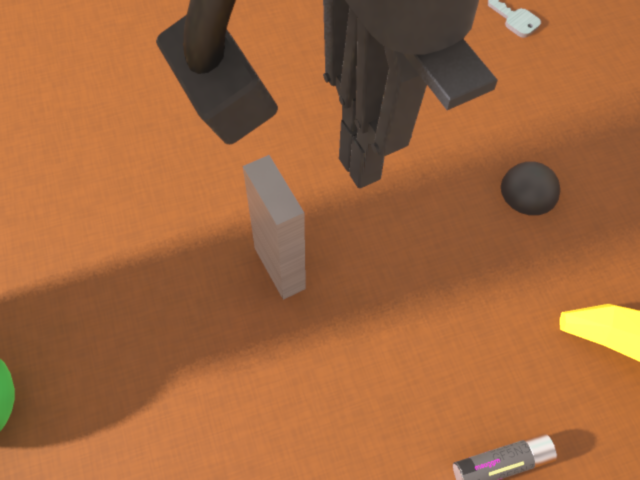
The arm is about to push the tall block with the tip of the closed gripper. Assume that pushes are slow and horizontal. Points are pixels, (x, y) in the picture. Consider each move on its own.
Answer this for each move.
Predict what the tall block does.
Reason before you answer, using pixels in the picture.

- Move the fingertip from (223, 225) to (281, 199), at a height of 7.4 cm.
Center of mass: (276, 232)
The push is 7.4 cm up, and the edge of the base is 0.7 cm past the center of mass.
Tipping takes table friction over about 0.1, and most tables have more.
Answer: It starts to tip over.

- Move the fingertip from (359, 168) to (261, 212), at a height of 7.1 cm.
Center of mass: (276, 232)
The push is 7.1 cm up, and the edge of the base is 0.7 cm past the center of mass.
Tipping takes table friction over about 0.1, and most tables have more.
Answer: It starts to tip over.
